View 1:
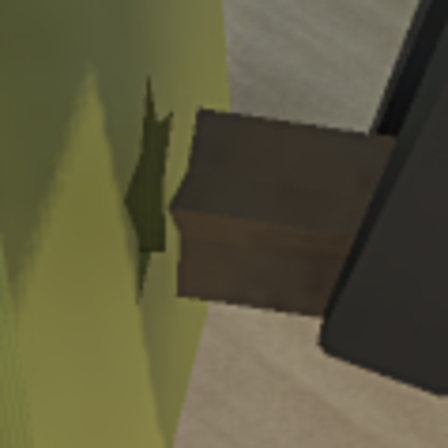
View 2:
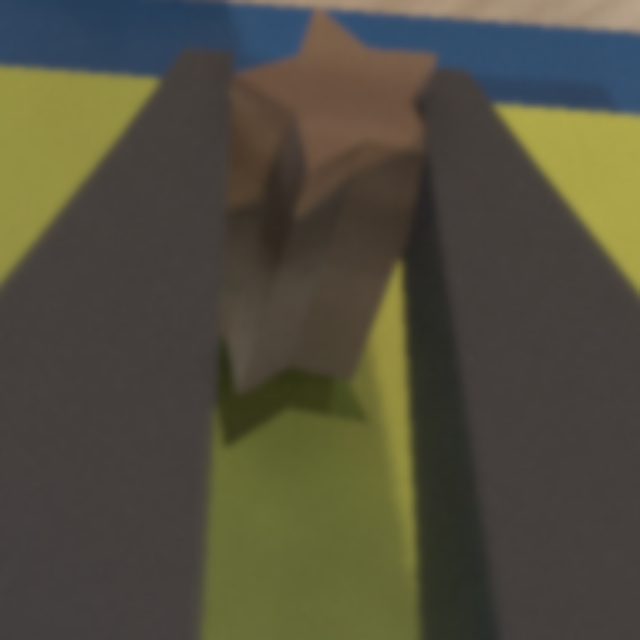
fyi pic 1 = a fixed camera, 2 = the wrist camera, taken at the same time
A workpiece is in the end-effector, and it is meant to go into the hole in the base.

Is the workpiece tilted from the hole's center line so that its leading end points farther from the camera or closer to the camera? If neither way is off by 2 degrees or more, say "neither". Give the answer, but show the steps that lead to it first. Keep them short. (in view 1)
Leading end at (195,200)
10 mm back along its center line: (325,219)
If it were straight, that would be at (328,210)
The difference has a component of 1.4 px closer to the camera
At about 1.73 px/mm, that's 1.4 / 1.73 = 0.8 mm
Its tail end leans asin(0.8 / 10) = 5° that way, so its leading end points farther from the camera
Answer: Farther
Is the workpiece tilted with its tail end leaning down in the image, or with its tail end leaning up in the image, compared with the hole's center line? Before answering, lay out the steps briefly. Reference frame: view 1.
Leading end at (195,200)
10 mm back along its center line: (325,219)
If it were straight, that would be at (328,210)
The difference has a component of 9.6 px down in the image
At about 13.26 px/mm, that's 9.6 / 13.26 = 0.7 mm
Its tail end leans asin(0.7 / 10) = 4° that way, so its leading end points up in the image
Answer: Down
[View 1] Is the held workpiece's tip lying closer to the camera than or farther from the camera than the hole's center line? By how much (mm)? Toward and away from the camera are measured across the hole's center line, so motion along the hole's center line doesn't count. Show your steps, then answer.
View 1: leading end at (195,200), hole at (150,190)
View 2: leading end at (273,320), hole at (269,352)
Let g be the gap along the axis, d the offset away from view 1's camera, and s the offset downward in view 1
s ≈ 0.5 mm
In view 1 it looks 3.3 mm out along the axis: 0.98 g + 0.19 d = 3.3
In view 2 it looks 0.0 mm across the axis (right is positive): -0.79 d + 0.62 s = 0.0
Solving: g = 3.3 mm, d = 0.4 mm
Answer: 0.4 mm farther
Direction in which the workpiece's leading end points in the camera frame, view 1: [-0.99, -0.15, 0.03]
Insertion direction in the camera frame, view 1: [-1.00, -0.08, -0.05]
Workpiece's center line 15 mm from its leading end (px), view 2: (312,199)
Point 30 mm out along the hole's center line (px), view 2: (302,94)
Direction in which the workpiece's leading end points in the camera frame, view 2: [-0.11, 0.62, 0.78]
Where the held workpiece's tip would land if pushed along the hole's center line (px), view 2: (270,345)
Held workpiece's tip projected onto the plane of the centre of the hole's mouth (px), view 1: (150,196)
